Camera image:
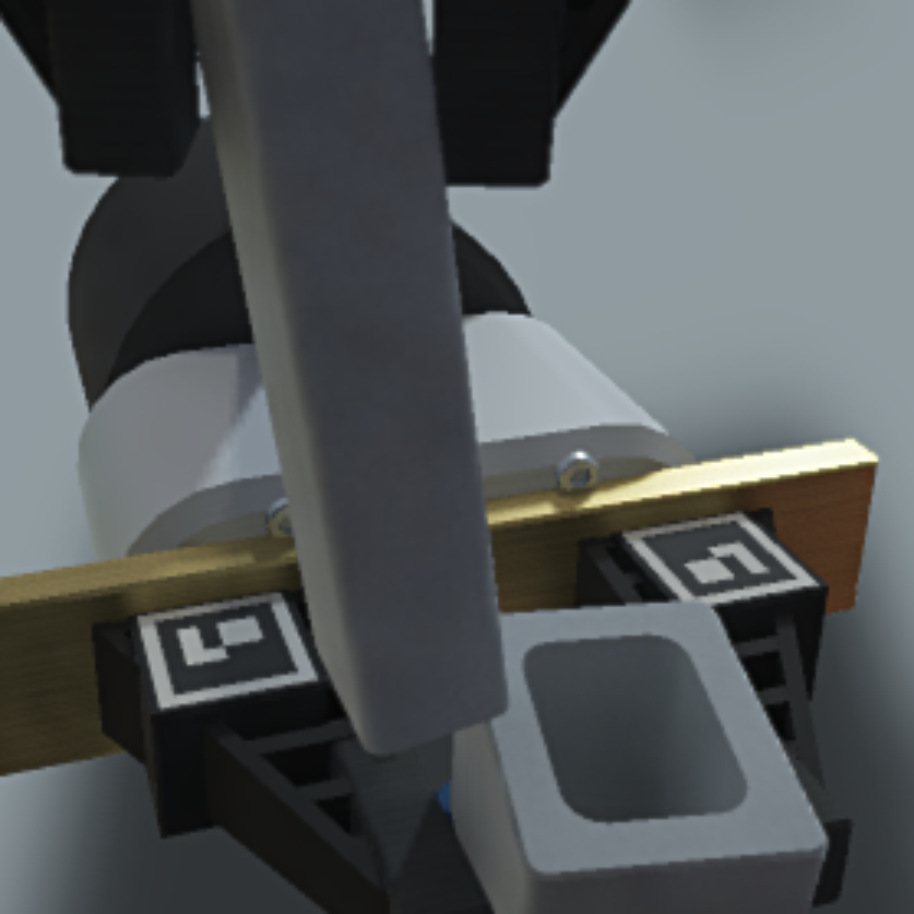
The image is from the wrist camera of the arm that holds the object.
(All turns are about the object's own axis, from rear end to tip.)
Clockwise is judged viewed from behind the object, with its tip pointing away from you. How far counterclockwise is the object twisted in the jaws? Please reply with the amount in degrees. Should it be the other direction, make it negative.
+21

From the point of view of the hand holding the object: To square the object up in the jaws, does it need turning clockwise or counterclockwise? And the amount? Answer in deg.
21° clockwise

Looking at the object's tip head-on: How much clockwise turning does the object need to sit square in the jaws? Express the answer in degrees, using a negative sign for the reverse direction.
-21

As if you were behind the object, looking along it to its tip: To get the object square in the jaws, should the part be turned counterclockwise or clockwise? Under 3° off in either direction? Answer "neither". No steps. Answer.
clockwise
